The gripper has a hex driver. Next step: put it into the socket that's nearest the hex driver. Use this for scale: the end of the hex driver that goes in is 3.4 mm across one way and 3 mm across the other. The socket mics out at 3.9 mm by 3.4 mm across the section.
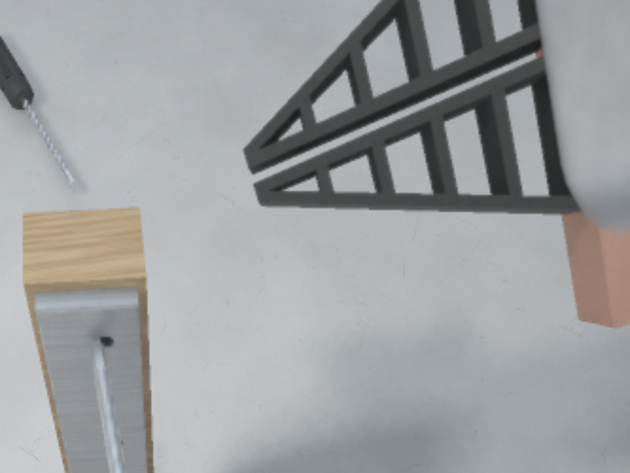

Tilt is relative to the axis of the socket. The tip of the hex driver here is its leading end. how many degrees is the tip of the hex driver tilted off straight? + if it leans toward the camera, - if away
-7°
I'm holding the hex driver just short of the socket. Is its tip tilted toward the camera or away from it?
Away from the camera.
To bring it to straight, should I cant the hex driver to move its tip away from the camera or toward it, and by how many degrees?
Tip toward the camera, 7°
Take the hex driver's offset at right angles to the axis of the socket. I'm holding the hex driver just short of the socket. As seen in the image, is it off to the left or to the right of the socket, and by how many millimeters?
To the left, 2.3 mm
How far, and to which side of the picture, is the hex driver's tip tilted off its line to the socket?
4° to the left
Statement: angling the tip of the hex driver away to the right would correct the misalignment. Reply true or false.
true
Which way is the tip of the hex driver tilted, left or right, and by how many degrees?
Left, 4 degrees
